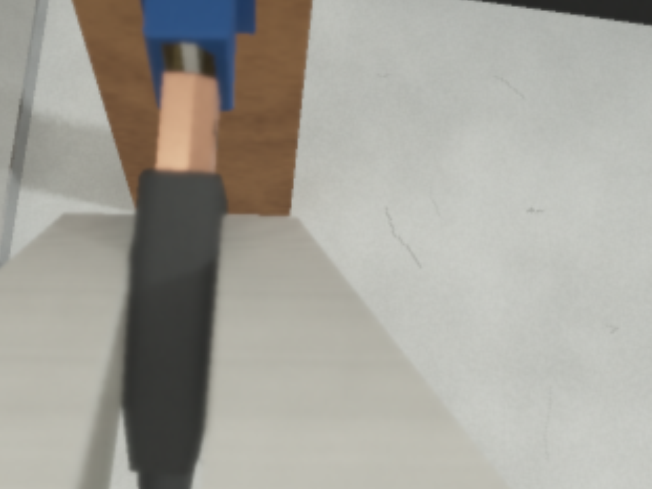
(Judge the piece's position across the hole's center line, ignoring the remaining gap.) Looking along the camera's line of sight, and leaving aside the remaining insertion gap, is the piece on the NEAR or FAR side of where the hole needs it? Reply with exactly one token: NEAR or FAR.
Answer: NEAR
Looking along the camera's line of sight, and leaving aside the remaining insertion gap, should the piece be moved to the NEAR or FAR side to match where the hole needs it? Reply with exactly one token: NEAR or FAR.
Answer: FAR
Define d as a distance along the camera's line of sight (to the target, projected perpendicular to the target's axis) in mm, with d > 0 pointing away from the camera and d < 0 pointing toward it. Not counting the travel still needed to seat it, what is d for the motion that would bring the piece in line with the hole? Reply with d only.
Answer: 1.0
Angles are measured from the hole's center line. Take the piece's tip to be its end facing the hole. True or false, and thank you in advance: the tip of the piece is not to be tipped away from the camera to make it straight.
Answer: False
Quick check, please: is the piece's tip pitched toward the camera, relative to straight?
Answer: Yes
